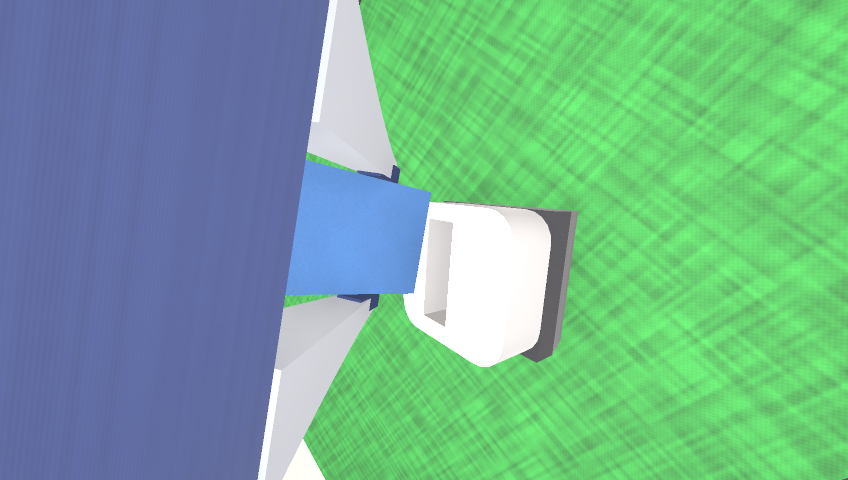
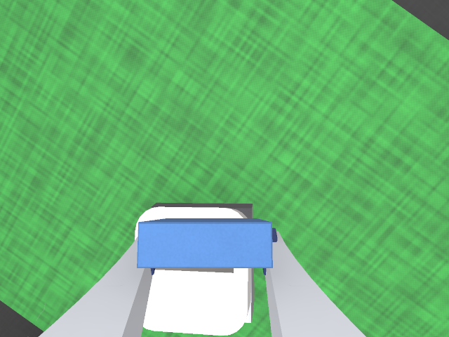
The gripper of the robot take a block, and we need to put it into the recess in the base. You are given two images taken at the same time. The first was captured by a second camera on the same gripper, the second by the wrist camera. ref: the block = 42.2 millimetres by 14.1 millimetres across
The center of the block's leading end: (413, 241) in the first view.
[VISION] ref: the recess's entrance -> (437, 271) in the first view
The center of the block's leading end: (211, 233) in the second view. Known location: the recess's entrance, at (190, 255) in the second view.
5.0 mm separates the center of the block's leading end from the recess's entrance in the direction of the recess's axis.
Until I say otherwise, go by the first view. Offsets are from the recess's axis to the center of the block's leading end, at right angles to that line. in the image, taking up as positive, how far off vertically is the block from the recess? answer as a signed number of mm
+14 mm

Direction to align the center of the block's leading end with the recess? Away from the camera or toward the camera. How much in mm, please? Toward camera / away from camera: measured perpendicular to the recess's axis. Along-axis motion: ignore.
8 mm toward

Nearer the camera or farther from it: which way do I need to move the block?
Nearer the camera.

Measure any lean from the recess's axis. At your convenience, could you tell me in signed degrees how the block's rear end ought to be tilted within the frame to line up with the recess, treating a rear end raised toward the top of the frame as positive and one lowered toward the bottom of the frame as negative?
-8°

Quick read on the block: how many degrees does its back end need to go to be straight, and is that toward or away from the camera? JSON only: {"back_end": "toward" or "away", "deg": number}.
{"back_end": "away", "deg": 3}
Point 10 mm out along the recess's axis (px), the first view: (417, 274)
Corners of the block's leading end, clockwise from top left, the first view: (412, 192), (430, 193), (414, 292), (396, 284)
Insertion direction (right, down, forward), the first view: [0.79, -0.04, 0.61]
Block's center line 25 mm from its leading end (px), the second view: (209, 237)
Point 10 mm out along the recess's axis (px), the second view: (184, 258)
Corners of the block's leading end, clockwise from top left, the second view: (168, 219), (254, 219), (255, 247), (168, 247)
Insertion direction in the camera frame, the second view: [0.15, 0.13, 0.98]
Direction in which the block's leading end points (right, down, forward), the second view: [0.00, 0.12, 0.99]
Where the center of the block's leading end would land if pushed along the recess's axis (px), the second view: (213, 232)
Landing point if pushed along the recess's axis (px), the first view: (422, 240)
